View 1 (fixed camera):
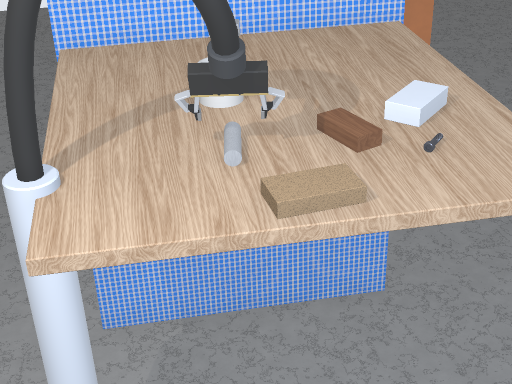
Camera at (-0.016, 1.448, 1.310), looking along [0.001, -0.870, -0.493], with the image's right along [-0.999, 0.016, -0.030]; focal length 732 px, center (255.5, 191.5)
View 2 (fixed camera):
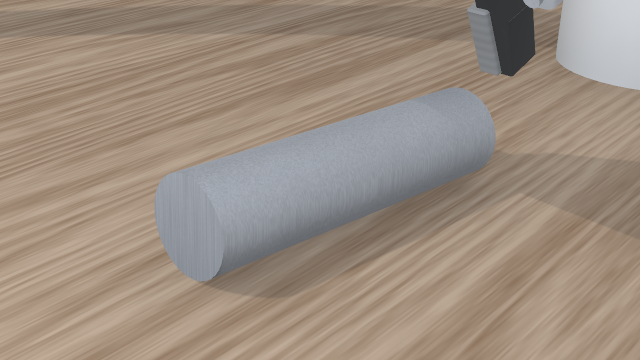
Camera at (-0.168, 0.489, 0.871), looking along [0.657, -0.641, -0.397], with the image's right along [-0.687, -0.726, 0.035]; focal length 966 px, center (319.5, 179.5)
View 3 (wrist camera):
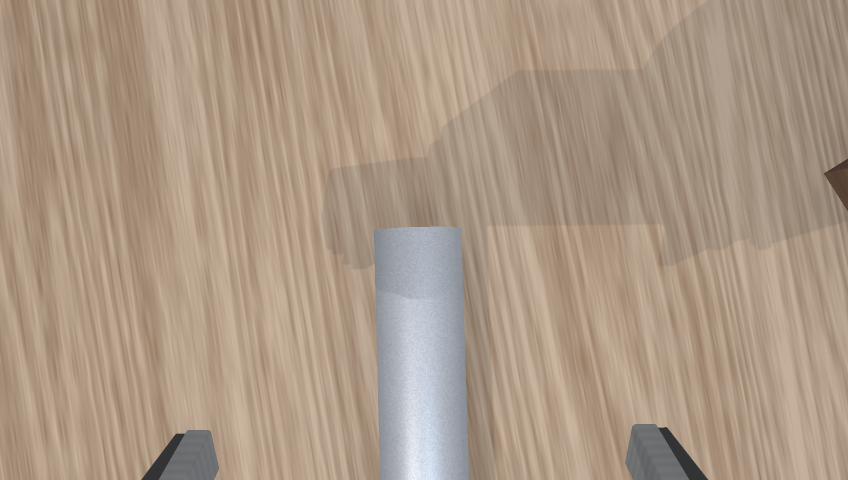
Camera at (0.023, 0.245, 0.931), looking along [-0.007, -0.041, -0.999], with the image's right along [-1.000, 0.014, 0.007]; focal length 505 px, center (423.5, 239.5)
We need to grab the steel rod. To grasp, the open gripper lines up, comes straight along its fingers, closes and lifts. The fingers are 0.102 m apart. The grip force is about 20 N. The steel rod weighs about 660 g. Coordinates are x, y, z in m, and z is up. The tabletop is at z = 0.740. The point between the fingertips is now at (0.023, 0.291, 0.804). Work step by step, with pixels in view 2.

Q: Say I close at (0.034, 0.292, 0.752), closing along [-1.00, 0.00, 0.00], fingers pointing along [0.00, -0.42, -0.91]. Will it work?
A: Open fingertips: (219, 125) and (441, 224)
Their height above the table: 0.012 m
Way in: clear.
The fingers overlap it by 0.023 m from their tips.
Width at the pads: 0.030 m
Once gripped, the pads press on it head-on.
Weight: about 660 g
Center of mass: (341, 172)
The pads can hold that.
Answer: Yes
